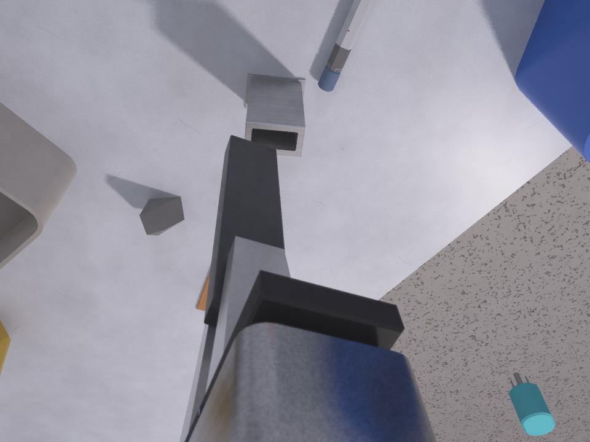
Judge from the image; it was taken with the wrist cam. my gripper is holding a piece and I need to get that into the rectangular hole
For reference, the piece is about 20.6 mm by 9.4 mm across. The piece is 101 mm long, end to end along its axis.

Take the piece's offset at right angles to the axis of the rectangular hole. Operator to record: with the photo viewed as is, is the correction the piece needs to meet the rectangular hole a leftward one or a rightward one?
Rightward
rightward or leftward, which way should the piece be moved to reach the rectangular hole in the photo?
rightward
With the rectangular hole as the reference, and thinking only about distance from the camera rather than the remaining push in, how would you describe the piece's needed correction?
Further from the camera
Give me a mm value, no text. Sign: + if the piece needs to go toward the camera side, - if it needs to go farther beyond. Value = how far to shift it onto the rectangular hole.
-1.0
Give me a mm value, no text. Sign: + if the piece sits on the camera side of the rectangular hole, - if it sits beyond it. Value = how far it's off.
1.0
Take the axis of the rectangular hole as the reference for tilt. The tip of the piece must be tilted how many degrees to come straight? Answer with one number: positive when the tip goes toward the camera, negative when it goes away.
+5°
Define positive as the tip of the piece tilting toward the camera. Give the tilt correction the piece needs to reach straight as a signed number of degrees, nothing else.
5
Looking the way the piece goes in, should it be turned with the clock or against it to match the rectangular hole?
Against it
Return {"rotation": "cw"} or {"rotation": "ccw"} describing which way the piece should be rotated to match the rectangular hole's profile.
{"rotation": "ccw"}
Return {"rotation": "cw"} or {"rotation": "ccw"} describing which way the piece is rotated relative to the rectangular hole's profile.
{"rotation": "cw"}
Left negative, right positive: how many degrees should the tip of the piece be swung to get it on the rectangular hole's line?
2°
